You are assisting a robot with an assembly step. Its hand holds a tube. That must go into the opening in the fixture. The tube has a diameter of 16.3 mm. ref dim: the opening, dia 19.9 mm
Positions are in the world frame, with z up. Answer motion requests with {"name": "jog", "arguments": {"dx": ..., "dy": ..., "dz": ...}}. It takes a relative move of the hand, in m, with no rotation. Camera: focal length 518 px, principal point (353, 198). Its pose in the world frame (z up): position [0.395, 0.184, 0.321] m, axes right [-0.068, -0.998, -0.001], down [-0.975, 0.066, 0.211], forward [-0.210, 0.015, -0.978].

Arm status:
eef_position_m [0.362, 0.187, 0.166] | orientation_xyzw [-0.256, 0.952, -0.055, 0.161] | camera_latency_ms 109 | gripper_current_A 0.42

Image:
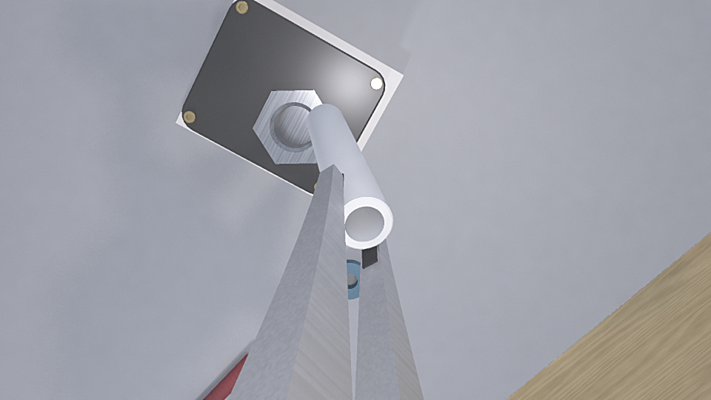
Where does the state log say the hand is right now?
[0.362, 0.187, 0.166]
